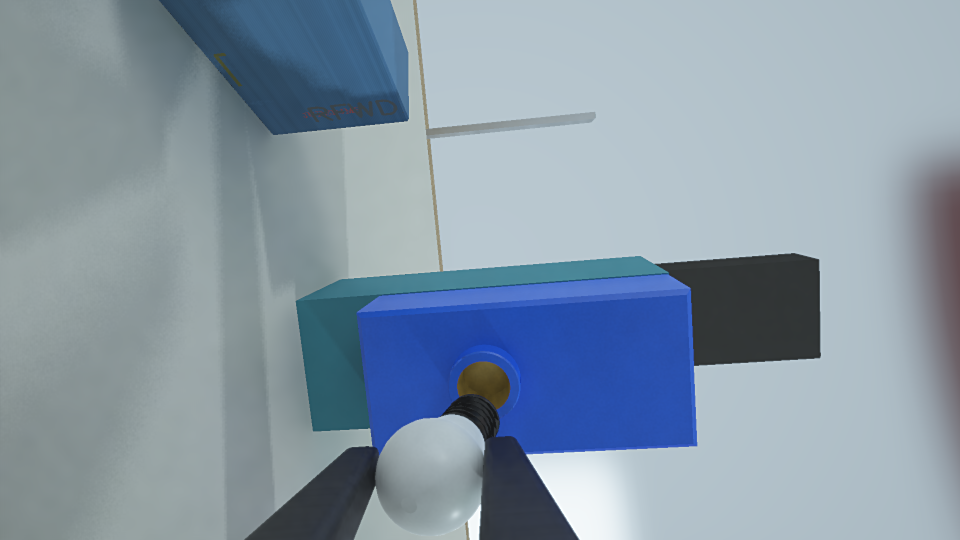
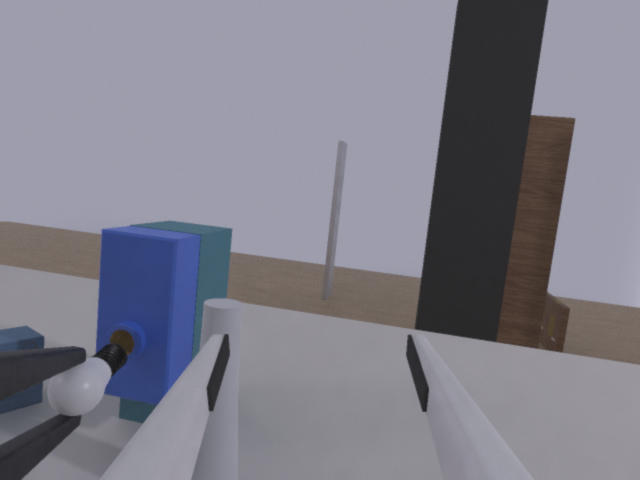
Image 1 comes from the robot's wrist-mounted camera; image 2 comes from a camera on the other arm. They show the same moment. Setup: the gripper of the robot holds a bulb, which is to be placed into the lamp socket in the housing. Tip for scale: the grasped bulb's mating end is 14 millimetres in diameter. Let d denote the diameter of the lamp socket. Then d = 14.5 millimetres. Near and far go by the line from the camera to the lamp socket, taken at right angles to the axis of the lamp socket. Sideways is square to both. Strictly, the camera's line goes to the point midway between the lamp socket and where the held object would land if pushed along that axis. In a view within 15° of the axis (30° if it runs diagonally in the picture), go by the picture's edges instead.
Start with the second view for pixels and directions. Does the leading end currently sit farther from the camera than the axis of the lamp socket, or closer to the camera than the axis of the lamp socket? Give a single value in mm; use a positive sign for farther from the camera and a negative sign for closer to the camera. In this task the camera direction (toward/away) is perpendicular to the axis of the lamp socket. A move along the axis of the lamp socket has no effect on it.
-2.5

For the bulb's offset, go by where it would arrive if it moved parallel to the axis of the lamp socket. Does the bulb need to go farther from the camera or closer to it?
Farther from the camera, by 2.5 mm.

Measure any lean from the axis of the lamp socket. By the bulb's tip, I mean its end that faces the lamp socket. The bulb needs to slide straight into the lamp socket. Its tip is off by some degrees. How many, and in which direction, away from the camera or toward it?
7 degrees, toward the camera.

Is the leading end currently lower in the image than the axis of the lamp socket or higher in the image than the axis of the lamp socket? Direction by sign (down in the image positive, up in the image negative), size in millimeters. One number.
3.9

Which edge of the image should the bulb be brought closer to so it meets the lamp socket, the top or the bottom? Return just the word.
top

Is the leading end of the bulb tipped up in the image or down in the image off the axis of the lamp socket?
Up

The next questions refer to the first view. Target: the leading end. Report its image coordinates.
(474, 418)

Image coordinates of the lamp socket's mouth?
(483, 387)

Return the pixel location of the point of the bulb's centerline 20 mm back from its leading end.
(446, 455)

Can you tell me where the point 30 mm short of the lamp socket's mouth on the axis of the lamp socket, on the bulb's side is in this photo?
(473, 433)

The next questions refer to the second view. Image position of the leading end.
(115, 354)

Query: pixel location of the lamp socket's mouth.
(122, 342)

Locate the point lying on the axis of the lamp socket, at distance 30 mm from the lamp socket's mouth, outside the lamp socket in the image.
(83, 362)

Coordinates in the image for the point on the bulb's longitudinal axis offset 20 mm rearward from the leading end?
(89, 377)

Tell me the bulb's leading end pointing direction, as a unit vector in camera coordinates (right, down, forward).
[0.21, -0.31, 0.93]

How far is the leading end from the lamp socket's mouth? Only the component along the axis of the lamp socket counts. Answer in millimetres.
11.3 mm

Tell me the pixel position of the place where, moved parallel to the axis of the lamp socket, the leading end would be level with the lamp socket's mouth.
(129, 347)

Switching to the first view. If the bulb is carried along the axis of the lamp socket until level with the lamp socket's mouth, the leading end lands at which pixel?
(478, 402)

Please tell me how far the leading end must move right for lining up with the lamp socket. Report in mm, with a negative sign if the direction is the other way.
0.5
